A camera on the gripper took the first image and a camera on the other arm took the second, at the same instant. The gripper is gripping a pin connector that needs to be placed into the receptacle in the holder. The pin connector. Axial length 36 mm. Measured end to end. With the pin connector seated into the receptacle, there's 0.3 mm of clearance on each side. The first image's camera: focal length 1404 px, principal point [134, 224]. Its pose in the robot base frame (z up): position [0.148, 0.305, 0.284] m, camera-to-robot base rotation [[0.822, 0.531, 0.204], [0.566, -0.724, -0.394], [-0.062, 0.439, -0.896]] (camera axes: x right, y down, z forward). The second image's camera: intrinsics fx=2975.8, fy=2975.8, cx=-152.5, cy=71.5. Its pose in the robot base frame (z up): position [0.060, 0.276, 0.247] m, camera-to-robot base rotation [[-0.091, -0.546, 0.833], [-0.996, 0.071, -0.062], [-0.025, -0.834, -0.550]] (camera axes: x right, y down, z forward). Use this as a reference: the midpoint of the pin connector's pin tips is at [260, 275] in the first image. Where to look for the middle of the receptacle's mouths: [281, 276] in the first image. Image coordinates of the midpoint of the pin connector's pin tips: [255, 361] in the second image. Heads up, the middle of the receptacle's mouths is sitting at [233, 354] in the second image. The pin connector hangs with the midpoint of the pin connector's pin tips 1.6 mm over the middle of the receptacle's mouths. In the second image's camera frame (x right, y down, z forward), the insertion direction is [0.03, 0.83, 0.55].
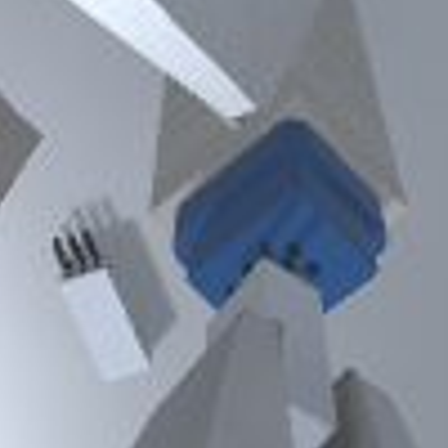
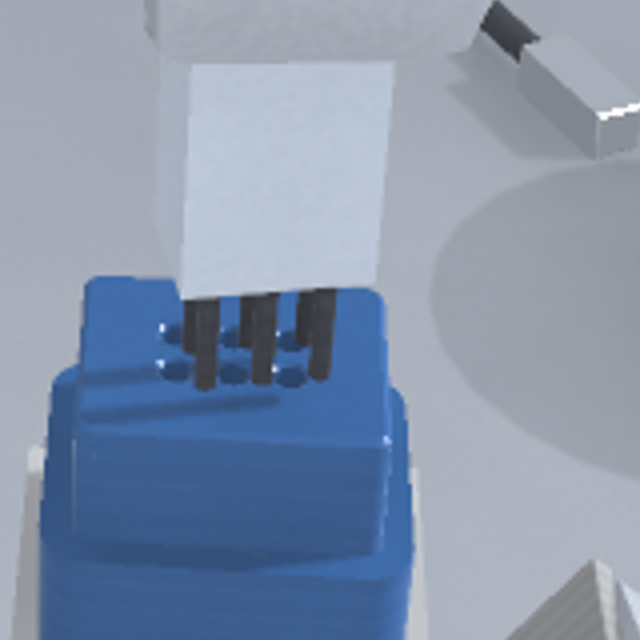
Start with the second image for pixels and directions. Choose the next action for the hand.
Roll the pin connector 13 degrees clockwise, as seen from its back end. Move the pin connector 1 mm to the left and 3 mm further from the camera. Then slide it straight in.
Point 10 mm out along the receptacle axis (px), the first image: [284, 317]
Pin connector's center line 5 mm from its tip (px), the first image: [261, 295]
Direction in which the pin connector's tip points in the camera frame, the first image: [0.05, -0.45, 0.89]
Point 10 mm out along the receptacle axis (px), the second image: [240, 223]
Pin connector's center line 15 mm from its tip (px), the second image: [268, 157]
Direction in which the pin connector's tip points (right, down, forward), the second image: [0.02, 0.84, 0.54]
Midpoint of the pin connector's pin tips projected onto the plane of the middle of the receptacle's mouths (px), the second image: [254, 381]
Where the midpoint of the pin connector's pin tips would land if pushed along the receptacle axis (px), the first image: [260, 269]
